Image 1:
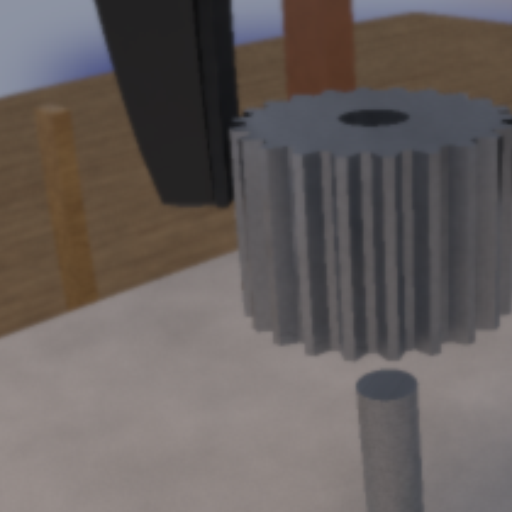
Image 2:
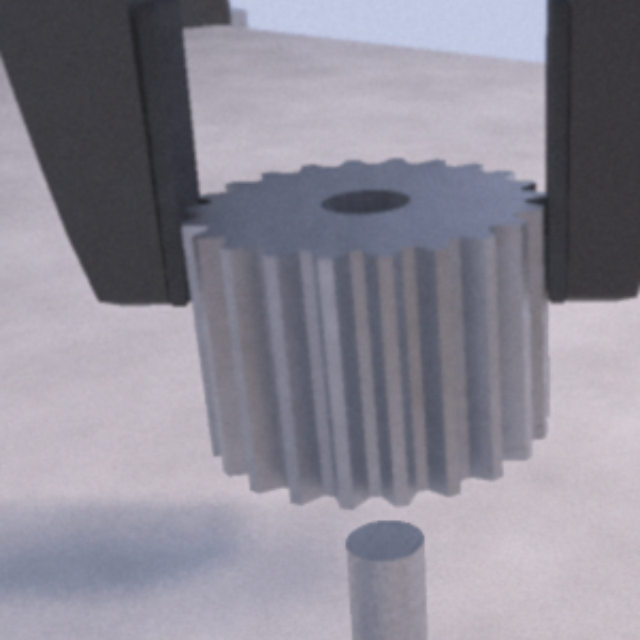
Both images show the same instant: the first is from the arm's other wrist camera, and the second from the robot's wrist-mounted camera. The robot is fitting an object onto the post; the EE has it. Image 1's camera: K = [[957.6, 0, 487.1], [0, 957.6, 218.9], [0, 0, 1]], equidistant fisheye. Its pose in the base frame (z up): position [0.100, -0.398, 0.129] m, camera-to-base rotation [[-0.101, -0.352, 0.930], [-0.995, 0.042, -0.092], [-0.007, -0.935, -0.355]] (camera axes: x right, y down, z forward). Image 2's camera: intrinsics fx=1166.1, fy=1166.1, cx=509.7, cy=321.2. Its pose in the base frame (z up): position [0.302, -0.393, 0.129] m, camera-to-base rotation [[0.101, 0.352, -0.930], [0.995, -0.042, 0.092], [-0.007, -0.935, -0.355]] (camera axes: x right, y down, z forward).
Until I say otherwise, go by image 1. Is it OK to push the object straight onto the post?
Not yet. Shift the object 1 mm further from the camera. Then push it straight on.
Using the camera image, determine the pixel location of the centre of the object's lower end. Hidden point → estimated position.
(378, 297)
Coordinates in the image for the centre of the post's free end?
(386, 384)
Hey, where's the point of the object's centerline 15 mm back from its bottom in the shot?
(374, 174)
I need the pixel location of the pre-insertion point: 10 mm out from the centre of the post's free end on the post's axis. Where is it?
(382, 311)
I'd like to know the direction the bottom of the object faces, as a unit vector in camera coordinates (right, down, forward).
[-0.01, 0.94, 0.34]
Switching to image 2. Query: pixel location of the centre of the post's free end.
(385, 540)
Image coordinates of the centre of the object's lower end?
(382, 422)
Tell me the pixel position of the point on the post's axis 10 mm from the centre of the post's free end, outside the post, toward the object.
(380, 448)
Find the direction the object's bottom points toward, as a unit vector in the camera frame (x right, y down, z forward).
[0.03, 0.93, 0.37]
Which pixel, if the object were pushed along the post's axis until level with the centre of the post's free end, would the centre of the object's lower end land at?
(388, 535)
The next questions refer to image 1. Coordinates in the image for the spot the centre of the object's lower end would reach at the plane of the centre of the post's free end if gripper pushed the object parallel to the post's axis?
(384, 388)
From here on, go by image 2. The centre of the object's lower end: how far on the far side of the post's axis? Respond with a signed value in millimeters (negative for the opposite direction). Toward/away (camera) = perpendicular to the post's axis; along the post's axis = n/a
1
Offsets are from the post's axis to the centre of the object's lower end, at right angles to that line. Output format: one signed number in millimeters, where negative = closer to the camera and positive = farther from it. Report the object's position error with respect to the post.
1
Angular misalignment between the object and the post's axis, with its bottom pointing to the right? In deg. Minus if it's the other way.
1
